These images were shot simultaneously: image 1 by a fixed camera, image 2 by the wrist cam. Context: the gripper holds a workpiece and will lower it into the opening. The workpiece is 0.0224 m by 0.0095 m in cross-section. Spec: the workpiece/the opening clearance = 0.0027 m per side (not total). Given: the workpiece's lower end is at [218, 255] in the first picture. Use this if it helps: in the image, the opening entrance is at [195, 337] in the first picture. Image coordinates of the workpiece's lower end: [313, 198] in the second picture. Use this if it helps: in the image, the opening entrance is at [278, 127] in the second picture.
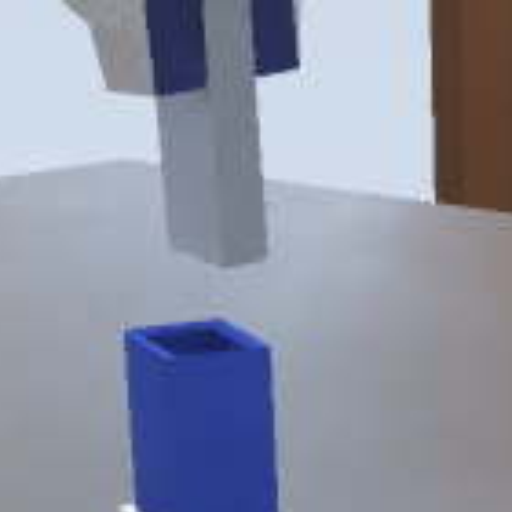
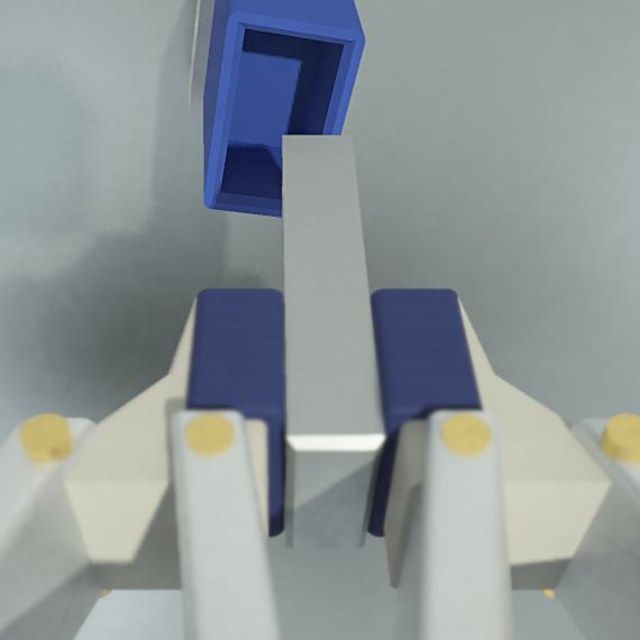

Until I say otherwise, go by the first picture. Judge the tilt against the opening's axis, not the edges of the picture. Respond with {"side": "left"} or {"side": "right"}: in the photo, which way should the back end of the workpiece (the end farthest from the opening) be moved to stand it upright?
{"side": "right"}
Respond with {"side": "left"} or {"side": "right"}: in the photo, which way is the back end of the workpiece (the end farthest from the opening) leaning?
{"side": "left"}
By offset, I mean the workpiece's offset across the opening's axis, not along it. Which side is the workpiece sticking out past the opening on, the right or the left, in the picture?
right
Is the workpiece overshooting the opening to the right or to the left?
right
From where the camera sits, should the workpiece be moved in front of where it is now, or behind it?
behind
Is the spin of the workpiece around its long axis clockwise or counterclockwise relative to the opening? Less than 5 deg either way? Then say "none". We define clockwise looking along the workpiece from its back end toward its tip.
Counterclockwise
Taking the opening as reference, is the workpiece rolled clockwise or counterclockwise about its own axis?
Counterclockwise
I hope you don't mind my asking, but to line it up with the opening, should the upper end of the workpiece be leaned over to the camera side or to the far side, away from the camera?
Far side
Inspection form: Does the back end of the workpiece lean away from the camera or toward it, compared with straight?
The back end leans 4.3° toward the camera.
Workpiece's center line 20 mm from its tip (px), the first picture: [209, 148]
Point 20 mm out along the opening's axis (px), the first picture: [189, 231]
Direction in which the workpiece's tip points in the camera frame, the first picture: [0.09, 0.89, 0.44]
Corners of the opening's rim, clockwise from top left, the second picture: [245, 32], [345, 48], [305, 207], [220, 196]
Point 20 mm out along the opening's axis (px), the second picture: [287, 201]
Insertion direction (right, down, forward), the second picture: [-0.07, -0.76, 0.65]
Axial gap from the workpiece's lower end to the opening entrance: 15.3 mm
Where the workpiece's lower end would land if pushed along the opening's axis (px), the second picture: [305, 143]
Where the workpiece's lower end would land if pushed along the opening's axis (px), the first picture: [222, 336]
